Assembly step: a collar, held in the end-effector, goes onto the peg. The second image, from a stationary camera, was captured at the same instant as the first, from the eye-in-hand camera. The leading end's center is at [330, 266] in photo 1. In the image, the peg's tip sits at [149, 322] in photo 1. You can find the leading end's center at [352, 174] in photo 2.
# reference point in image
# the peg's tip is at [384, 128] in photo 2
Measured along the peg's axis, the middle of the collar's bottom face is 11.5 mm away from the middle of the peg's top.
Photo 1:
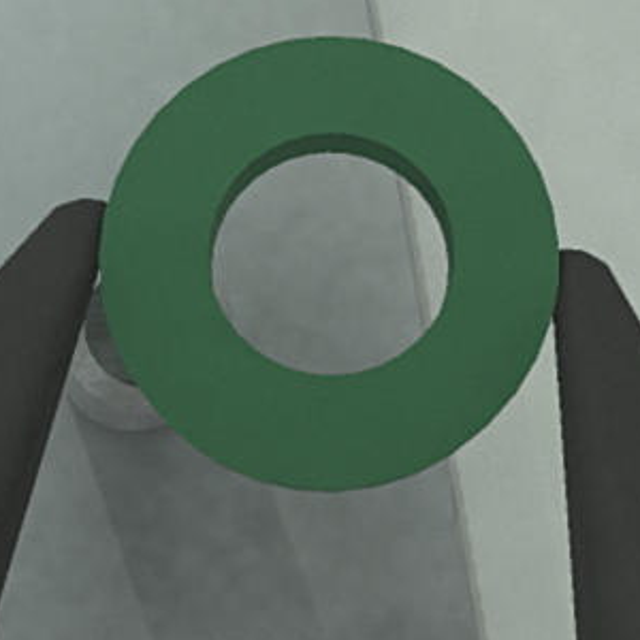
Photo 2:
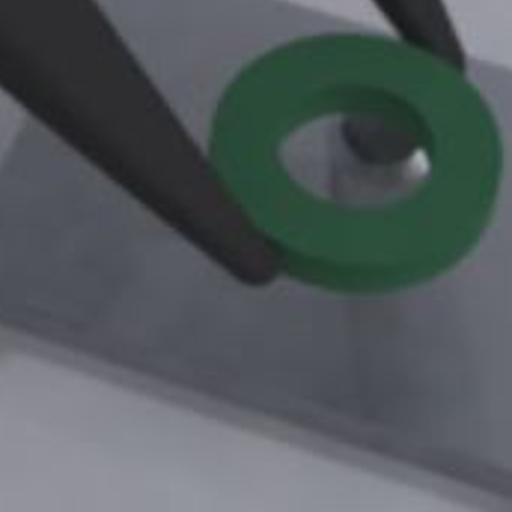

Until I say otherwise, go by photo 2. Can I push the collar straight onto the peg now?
Not yet. Swing the collar's back end 5 deg left and 7 deg towards the camera, pivoting on its leading end. Shift the collar 4 mm right and 14 mm away from the camera. Then guide it straight on.
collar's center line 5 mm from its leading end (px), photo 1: [332, 253]
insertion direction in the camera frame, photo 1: [-0.24, 0.30, 0.92]
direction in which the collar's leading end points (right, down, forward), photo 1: [-0.08, 0.33, 0.94]
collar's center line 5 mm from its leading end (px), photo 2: [355, 149]
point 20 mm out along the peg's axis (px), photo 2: [383, 45]
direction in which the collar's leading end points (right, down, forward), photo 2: [-0.07, 0.75, 0.66]
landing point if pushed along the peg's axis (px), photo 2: [353, 221]
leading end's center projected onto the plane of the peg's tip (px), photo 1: [308, 289]
